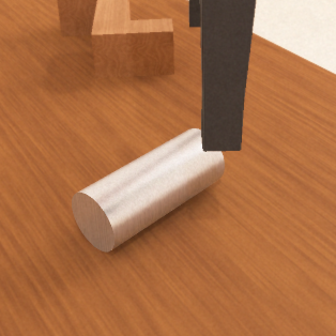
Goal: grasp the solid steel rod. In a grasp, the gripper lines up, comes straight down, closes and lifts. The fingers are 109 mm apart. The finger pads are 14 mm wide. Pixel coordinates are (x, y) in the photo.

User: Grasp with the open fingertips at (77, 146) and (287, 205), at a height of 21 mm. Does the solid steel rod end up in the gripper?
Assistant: No
